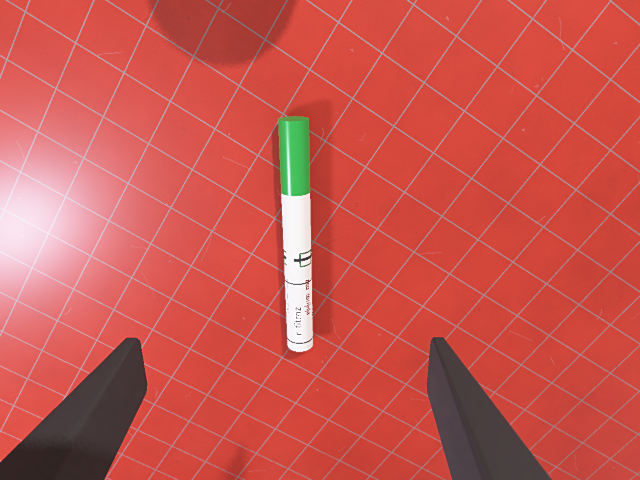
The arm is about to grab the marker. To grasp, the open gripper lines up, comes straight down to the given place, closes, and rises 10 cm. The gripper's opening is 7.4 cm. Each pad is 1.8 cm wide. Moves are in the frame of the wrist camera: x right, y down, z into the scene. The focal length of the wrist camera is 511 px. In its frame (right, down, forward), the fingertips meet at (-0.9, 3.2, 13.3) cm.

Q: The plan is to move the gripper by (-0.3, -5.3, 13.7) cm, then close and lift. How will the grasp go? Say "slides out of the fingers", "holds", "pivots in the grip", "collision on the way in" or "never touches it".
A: never touches it

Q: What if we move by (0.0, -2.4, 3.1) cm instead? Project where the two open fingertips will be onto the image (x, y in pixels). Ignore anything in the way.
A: (177, 265) and (407, 265)

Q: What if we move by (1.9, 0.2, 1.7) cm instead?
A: (228, 355) and (480, 355)

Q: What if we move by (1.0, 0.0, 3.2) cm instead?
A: (208, 339) and (437, 338)

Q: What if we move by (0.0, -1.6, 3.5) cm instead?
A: (180, 289) and (406, 289)

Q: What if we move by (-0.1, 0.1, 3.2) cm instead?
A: (174, 341) and (403, 341)

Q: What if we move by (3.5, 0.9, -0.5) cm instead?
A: (276, 405) and (572, 405)
